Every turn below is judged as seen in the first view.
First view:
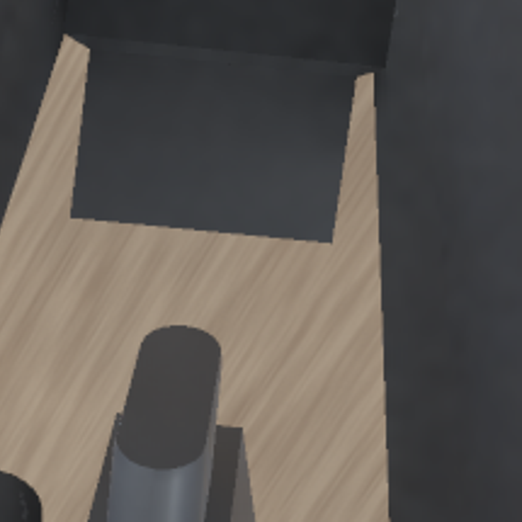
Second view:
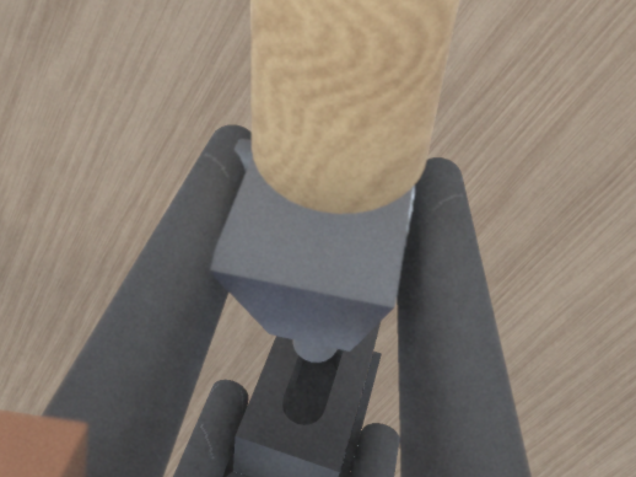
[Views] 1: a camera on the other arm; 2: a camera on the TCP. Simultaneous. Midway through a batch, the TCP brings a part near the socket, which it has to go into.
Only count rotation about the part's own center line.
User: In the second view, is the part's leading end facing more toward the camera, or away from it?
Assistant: Away

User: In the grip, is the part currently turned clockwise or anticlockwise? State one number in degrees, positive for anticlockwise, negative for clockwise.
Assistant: 5
